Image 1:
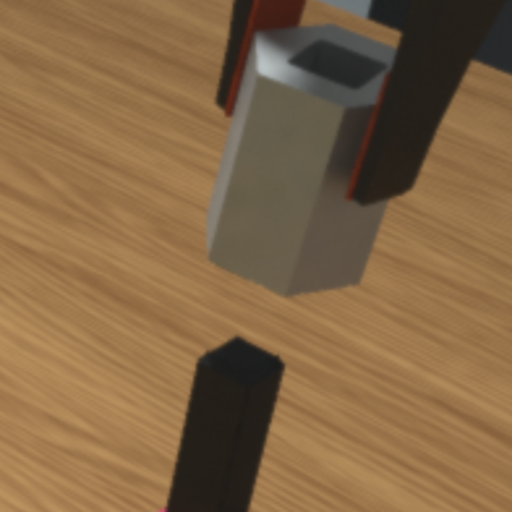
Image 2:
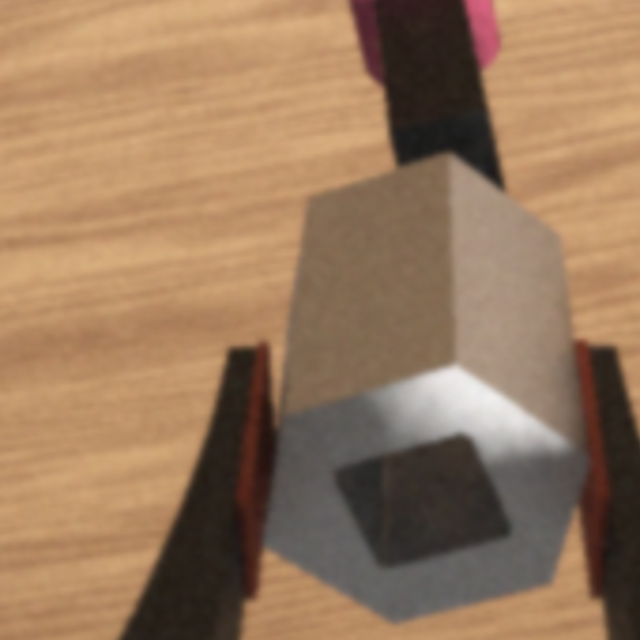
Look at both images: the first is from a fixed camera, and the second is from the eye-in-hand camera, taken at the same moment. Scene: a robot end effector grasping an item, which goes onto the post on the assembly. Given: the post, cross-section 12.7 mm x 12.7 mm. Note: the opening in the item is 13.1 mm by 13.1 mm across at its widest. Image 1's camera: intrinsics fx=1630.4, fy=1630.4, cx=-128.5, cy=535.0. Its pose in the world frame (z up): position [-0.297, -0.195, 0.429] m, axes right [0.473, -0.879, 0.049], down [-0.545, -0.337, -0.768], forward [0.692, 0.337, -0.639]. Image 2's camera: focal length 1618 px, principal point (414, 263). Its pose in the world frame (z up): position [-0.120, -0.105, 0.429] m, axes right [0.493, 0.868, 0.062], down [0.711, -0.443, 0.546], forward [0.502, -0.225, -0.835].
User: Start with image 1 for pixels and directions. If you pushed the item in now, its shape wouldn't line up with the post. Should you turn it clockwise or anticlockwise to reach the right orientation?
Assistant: Turn it clockwise.

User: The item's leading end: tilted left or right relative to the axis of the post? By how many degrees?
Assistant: left, 3°

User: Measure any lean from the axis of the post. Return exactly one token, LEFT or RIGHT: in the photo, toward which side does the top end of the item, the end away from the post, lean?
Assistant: RIGHT

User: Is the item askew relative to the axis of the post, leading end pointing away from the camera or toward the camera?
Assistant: away

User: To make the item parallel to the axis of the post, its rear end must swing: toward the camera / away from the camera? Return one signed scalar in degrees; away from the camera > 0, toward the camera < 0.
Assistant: 2

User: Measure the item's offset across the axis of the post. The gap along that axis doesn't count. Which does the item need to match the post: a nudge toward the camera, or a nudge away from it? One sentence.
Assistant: It needs a nudge away from the camera.

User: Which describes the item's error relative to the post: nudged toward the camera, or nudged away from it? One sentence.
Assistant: It's nudged toward the camera.

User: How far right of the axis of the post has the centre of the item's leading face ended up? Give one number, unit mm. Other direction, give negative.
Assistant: 2.3

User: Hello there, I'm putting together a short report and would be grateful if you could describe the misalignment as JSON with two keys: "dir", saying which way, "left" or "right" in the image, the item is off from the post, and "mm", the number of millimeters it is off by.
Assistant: {"dir": "right", "mm": 2.3}
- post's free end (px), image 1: (243, 353)
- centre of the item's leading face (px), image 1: (280, 250)
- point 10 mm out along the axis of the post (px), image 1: (253, 309)
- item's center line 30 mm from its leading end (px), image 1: (327, 98)
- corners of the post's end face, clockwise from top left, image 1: (205, 351), (237, 332), (281, 355), (249, 375)
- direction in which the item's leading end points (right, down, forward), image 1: [-0.09, 0.73, 0.67]
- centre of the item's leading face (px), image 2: (422, 274)
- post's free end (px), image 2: (449, 172)
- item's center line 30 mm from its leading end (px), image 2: (423, 456)
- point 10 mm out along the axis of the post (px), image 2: (456, 214)
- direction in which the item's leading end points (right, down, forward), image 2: [0.00, -0.56, 0.83]
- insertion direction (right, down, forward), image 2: [-0.06, -0.55, 0.84]
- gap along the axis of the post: 25.8 mm
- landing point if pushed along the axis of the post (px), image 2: (408, 157)
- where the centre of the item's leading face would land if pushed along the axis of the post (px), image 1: (252, 369)

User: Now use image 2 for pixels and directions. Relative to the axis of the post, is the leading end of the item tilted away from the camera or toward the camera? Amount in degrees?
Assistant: 0°

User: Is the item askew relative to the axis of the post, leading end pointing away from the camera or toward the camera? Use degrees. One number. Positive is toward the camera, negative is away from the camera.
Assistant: 0

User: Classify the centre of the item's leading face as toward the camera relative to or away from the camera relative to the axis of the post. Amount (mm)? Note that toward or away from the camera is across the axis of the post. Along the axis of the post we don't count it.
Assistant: toward, 2.9 mm
